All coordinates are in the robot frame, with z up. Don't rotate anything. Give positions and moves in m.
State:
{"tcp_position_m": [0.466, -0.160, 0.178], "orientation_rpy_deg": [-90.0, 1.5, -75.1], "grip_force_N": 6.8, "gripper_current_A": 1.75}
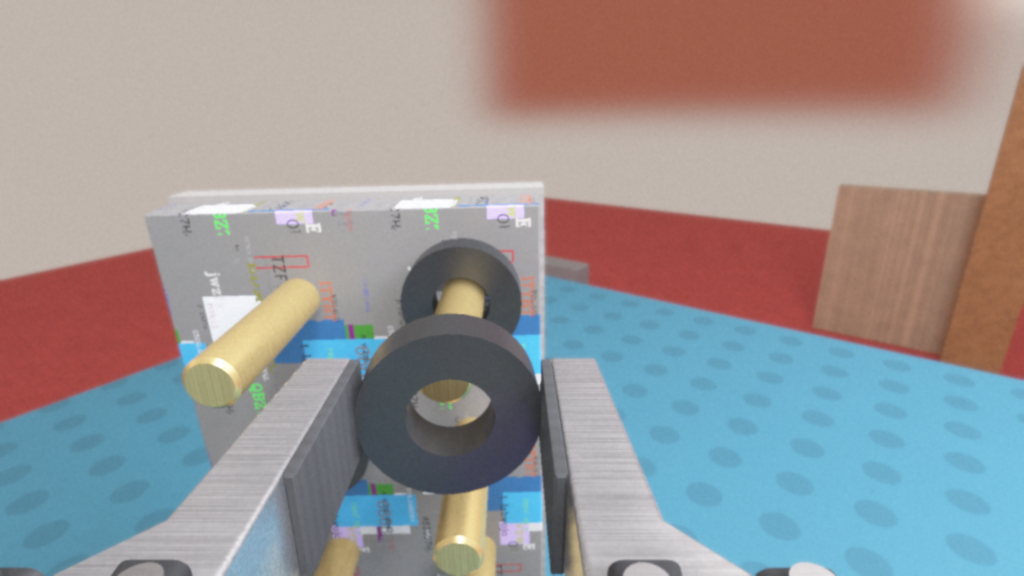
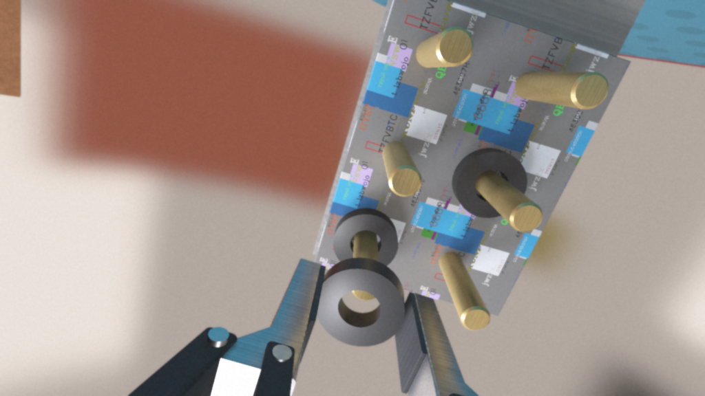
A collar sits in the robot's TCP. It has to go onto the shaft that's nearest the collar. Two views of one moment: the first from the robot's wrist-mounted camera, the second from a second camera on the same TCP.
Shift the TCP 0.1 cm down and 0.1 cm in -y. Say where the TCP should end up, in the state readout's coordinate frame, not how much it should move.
[0.466, -0.161, 0.177]
